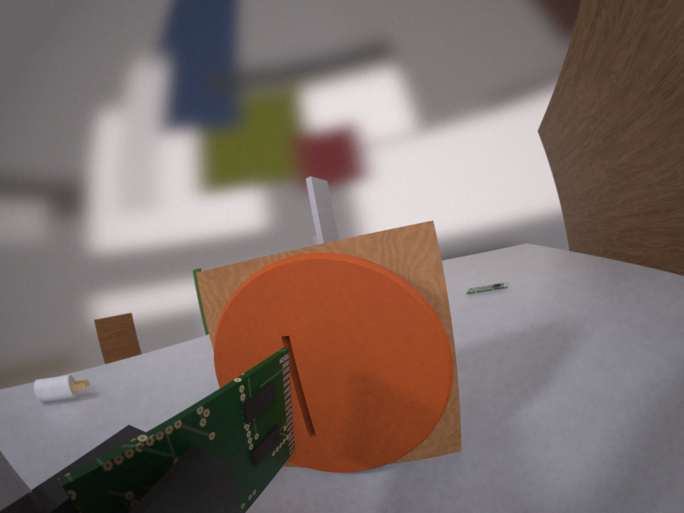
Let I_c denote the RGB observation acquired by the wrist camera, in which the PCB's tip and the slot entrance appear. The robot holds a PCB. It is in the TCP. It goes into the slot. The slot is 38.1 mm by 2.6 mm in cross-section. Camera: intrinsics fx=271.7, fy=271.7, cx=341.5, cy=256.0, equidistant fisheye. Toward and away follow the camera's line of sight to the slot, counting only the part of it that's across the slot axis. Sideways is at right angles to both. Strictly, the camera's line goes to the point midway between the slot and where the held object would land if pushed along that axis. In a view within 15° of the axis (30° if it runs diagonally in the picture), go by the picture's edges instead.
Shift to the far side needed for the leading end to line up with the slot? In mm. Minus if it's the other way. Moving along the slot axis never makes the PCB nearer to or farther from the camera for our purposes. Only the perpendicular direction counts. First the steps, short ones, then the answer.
Leading end at (289, 404), slot at (299, 390)
Gap along the axis ≈ 9.0 mm
Pushed straight in, it lands at (298, 390)
Its miss has a component of 0.5 px to the far side
Scale that way ≈ 2.49 px/mm
Offset = 0.5 / 2.49 = 0.2 mm
Answer: -0.2
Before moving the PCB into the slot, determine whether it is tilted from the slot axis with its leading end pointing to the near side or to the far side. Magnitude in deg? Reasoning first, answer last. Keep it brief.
Leading end at (289, 404)
20 mm back along its center line: (252, 441)
If it were straight, that would be at (262, 442)
The difference has a component of 5.3 px to the far side
At about 2.64 px/mm, that's 5.3 / 2.64 = 2.0 mm
Its rear end leans asin(2.0 / 20) = 6° that way, so its leading end points to the near side
Answer: Near side, 6°
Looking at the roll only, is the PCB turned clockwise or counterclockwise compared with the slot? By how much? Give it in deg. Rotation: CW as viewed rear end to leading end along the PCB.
Clockwise, 13°
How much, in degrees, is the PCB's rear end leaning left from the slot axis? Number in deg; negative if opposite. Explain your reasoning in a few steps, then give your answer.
Leading end at (289, 404)
20 mm back along its center line: (252, 441)
If it were straight, that would be at (262, 442)
The difference has a component of 8.7 px left
At about 4.26 px/mm, that's 8.7 / 4.26 = 2.0 mm
Its rear end leans asin(2.0 / 20) = 6° that way, so its leading end points right
Answer: 6
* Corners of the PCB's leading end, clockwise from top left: (283, 347), (288, 348), (295, 449), (291, 447)
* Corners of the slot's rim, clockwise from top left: (281, 336), (289, 335), (316, 436), (309, 436)
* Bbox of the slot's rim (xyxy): [281, 335, 316, 436]
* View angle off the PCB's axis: 43°
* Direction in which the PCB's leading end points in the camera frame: [0.29, -0.03, 0.96]
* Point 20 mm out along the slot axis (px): (276, 423)
